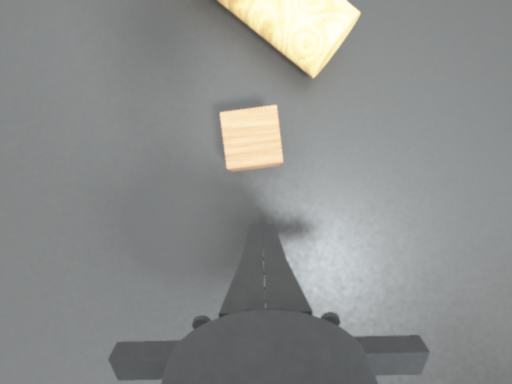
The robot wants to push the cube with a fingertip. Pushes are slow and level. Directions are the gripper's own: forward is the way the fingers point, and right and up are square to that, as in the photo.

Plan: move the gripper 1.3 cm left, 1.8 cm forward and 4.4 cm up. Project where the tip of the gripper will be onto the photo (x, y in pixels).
(235, 147)

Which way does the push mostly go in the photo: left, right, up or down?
up

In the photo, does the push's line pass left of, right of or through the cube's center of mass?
Left of it

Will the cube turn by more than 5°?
Yes

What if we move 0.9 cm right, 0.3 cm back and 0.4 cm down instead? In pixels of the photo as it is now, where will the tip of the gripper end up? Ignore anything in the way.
(278, 244)

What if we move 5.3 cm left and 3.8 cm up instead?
(149, 174)
